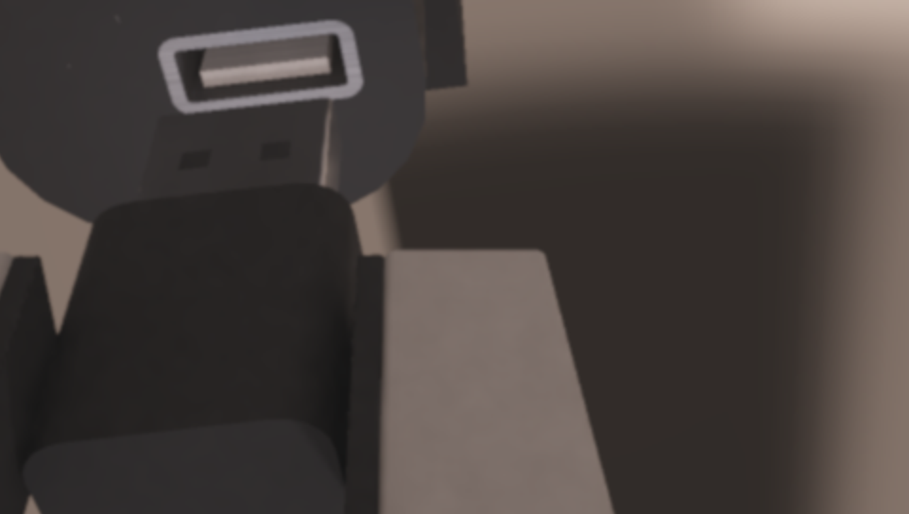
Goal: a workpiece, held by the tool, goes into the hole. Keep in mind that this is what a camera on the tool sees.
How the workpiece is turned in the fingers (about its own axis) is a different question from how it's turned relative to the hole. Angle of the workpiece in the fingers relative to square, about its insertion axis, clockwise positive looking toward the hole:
-8°
